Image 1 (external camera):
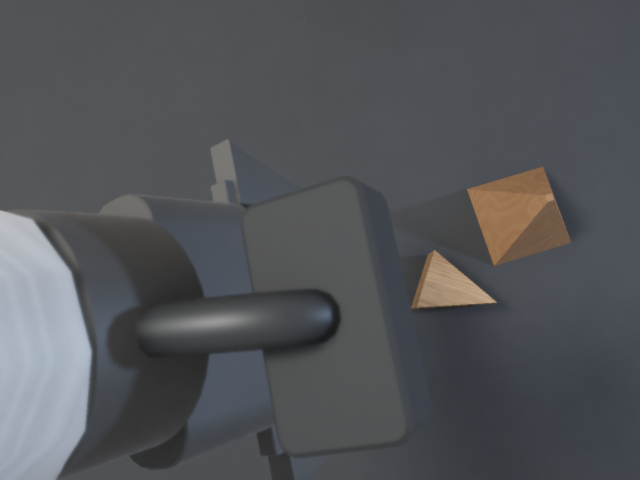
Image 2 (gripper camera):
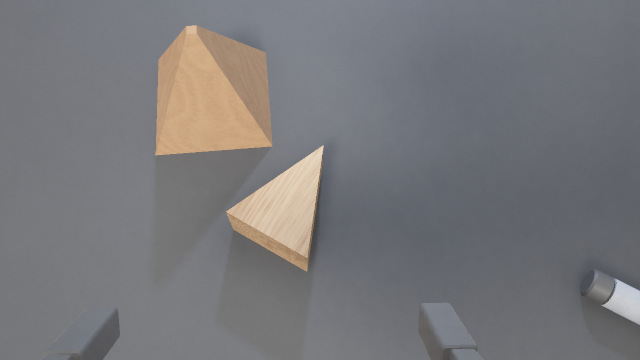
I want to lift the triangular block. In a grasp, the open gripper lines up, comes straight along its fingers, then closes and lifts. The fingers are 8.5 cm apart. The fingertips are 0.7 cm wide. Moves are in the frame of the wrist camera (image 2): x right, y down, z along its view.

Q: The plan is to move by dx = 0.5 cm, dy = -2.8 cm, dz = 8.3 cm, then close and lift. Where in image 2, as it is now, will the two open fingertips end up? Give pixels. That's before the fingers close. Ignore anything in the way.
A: (204, 207) and (394, 206)

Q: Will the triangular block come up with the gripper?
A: Yes

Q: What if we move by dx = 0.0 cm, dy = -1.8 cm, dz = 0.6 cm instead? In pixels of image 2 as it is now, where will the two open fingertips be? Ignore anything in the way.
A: (128, 254) and (414, 252)

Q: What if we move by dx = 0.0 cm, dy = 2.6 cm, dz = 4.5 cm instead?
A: (167, 359) and (395, 356)
